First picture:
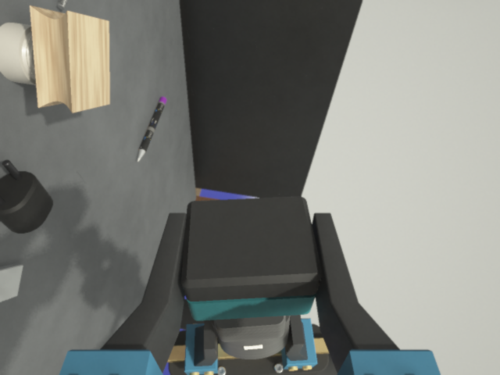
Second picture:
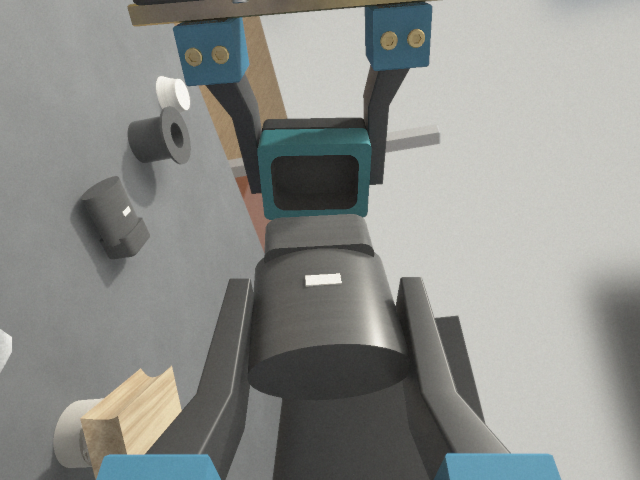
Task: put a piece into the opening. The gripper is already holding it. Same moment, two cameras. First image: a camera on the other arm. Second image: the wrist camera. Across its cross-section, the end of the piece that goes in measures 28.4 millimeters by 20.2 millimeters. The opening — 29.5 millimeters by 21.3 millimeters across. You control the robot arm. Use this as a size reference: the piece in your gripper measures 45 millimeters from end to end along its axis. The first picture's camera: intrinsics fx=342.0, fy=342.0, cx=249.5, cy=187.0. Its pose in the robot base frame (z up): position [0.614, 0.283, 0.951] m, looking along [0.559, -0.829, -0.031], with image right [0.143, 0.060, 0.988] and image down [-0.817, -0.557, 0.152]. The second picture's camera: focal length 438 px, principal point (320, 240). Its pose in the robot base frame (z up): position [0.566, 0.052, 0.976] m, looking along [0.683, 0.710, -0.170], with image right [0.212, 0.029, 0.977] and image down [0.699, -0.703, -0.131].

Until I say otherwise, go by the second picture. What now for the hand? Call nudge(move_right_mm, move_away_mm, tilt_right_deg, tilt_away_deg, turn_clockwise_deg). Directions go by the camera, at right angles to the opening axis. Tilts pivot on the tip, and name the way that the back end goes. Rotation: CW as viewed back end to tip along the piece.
nudge(0.0, -2.9, -3, 0, 0)
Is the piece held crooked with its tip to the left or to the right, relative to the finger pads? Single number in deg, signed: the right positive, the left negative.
-4
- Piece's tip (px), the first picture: (248, 302)
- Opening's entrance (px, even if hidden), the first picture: (249, 274)
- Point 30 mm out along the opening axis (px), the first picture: (249, 309)
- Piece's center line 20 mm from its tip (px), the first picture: (251, 320)
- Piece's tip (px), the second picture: (316, 243)
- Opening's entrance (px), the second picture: (315, 183)
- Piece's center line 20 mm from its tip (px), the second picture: (321, 290)
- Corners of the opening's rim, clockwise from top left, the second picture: (269, 156), (359, 154), (357, 209), (274, 210)
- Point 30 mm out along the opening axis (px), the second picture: (316, 235)
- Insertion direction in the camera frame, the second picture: [-0.02, -0.60, 0.80]
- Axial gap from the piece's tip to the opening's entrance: 29.8 mm
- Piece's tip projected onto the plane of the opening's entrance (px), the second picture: (315, 191)
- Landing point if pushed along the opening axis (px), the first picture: (248, 266)
